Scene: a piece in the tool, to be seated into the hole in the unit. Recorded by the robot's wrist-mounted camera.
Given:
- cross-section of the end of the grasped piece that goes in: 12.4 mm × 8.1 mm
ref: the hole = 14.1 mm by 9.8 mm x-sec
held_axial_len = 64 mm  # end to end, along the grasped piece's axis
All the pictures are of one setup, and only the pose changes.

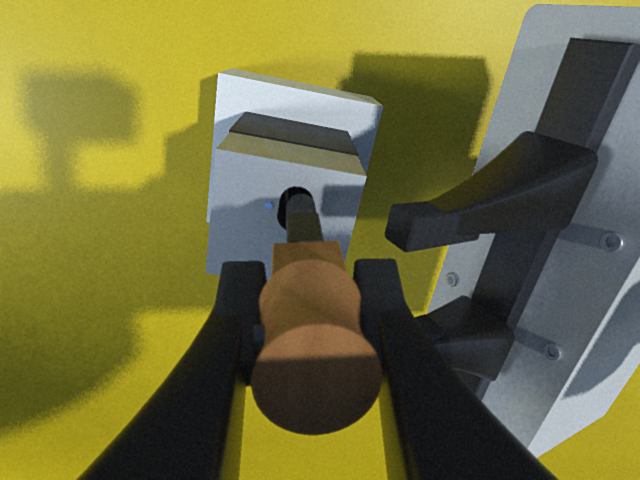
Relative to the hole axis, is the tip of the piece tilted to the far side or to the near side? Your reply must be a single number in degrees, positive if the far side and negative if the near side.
0
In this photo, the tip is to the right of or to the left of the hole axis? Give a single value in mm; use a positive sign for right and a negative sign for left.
2
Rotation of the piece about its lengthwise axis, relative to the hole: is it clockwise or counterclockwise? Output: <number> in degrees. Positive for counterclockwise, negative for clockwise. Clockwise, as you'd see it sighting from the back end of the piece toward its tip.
11
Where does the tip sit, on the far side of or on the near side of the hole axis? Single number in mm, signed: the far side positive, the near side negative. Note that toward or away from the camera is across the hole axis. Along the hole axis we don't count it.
0

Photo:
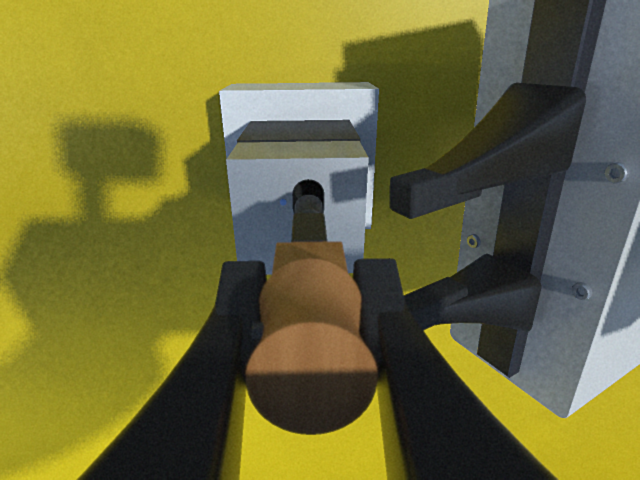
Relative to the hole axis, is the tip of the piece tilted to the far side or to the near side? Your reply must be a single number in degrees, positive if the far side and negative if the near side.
0
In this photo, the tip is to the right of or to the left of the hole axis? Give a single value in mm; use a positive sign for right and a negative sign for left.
0
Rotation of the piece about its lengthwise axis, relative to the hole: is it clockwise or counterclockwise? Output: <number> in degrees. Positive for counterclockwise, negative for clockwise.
0
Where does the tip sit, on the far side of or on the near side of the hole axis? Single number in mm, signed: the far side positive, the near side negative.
0

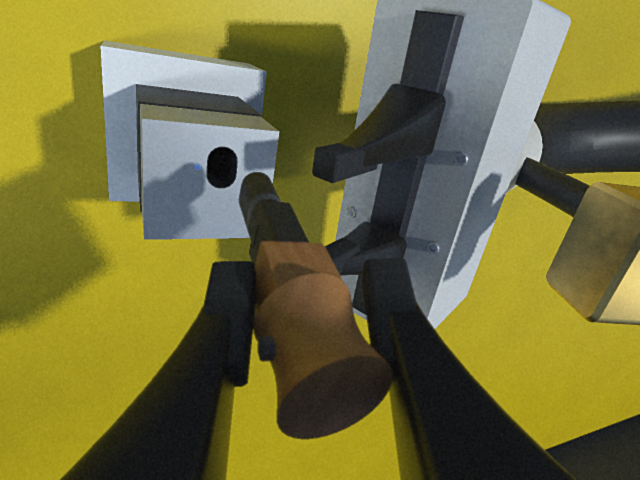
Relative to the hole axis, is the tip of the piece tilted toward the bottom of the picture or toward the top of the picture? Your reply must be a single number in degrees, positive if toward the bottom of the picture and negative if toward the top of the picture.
-9
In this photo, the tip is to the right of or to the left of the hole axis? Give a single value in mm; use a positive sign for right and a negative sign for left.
4
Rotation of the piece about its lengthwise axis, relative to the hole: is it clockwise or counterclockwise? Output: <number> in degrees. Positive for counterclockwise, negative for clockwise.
-2
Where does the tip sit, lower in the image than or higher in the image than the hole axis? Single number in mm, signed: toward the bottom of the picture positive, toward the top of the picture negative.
-2

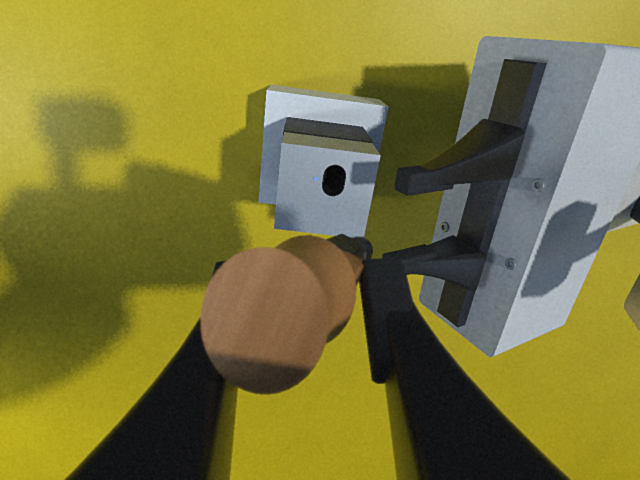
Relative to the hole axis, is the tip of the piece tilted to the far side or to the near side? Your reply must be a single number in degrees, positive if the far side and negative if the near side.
23
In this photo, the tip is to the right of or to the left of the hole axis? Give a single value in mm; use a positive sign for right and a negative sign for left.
2
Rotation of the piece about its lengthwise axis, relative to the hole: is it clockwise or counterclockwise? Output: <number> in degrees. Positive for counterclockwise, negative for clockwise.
-13
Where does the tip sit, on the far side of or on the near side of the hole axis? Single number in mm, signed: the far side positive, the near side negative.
2

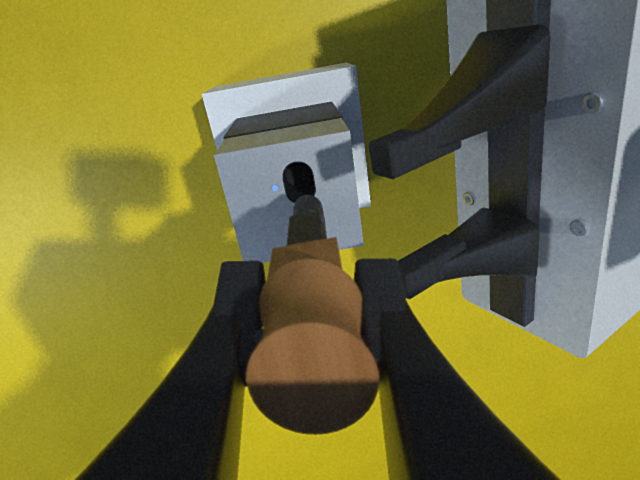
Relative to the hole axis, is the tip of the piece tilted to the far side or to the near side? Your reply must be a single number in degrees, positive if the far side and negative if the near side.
0
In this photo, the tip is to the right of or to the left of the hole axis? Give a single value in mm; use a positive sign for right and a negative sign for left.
2
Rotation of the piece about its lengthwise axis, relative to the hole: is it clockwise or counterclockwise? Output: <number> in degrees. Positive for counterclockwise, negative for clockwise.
1
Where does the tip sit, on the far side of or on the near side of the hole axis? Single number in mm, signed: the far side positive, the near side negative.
4

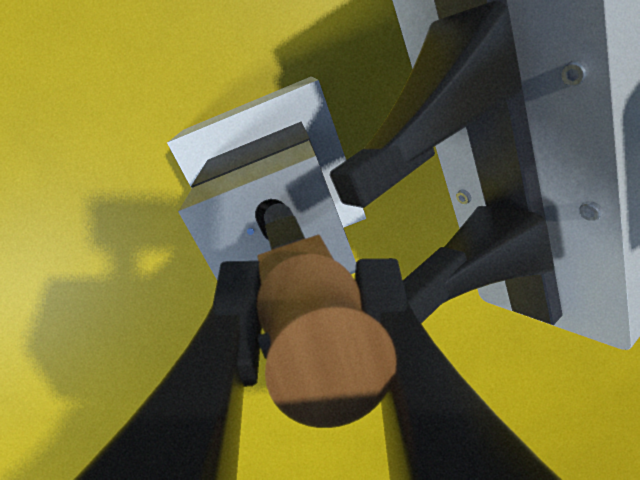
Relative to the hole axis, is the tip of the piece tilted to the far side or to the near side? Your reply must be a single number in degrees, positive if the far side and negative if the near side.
2
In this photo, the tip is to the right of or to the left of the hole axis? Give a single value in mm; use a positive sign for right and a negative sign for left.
2
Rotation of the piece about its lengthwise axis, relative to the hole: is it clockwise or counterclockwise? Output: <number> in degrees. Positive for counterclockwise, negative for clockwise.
-5
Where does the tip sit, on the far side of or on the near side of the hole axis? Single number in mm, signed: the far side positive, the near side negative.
-1

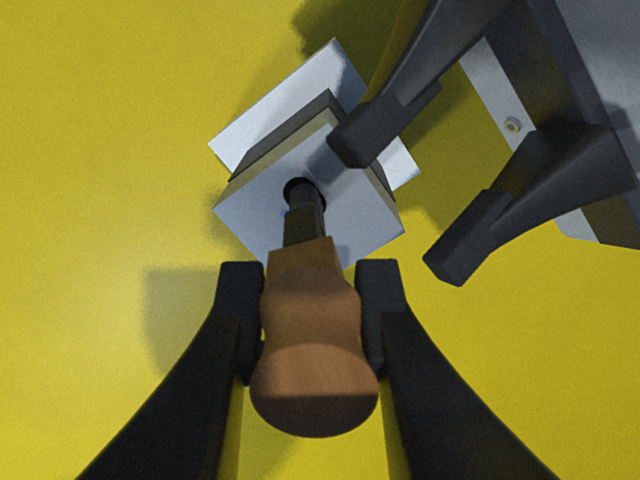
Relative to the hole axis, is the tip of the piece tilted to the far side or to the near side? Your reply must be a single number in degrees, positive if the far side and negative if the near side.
-3
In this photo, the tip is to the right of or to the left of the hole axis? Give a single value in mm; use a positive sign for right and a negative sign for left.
1
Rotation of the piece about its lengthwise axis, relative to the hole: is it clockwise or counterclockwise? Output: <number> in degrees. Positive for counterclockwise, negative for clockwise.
-21
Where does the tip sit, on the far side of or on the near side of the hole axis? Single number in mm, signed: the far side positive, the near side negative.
0

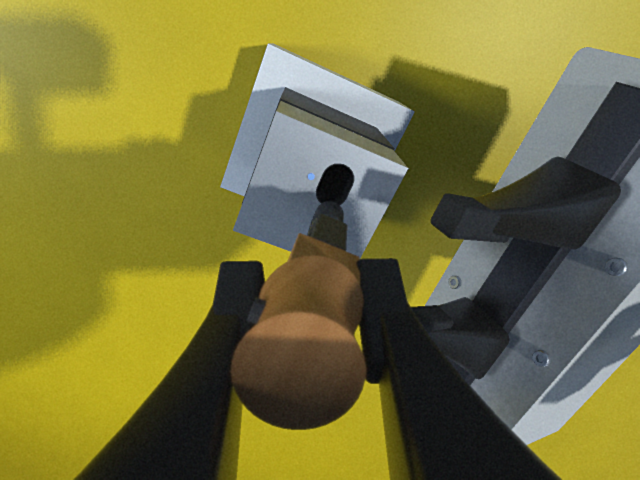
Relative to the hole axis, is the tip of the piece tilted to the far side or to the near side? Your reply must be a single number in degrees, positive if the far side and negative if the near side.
4
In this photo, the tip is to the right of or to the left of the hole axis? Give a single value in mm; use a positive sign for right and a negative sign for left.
-4
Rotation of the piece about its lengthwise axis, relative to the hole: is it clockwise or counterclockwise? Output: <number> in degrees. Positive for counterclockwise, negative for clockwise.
2
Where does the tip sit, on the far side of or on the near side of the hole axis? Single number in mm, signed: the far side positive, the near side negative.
6
